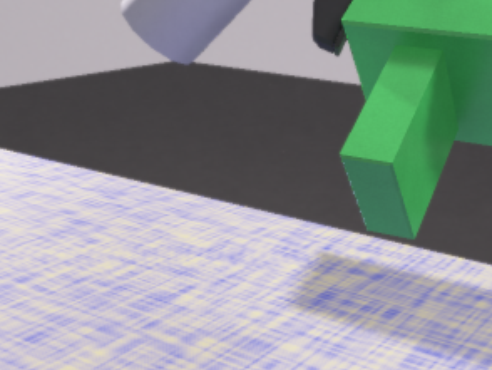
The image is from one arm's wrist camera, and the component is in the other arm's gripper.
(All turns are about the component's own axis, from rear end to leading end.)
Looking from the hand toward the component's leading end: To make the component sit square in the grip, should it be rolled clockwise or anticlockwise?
Anticlockwise
